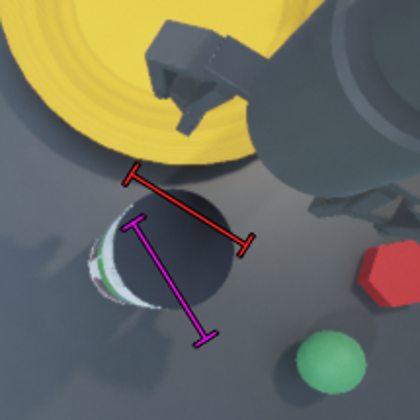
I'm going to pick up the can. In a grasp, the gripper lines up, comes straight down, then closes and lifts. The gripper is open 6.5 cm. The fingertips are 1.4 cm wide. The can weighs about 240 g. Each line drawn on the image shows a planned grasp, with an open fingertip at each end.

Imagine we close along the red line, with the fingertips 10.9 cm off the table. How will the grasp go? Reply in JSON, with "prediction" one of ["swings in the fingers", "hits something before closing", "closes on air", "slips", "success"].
{"prediction": "slips"}
